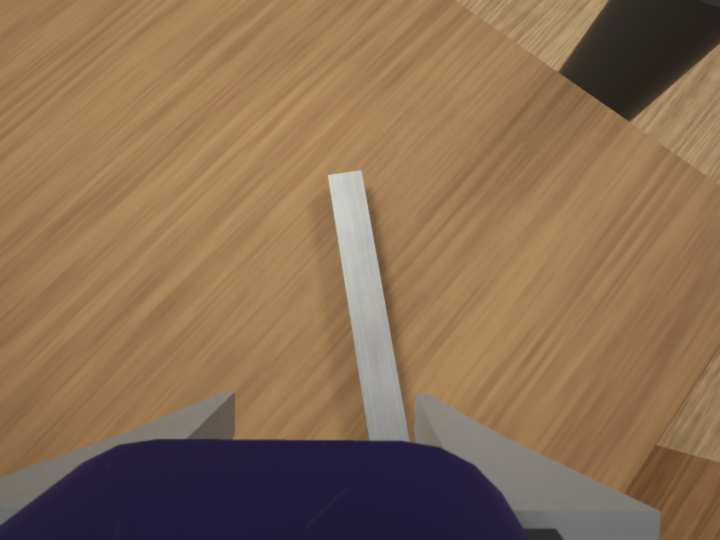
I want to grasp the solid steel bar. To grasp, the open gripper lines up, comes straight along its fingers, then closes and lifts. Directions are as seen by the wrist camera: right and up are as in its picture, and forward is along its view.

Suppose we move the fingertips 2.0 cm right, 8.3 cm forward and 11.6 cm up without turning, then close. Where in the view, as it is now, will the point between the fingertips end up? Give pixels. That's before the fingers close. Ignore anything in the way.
(374, 148)

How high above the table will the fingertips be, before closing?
3.3 cm

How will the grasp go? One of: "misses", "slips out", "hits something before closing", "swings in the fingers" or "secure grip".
misses
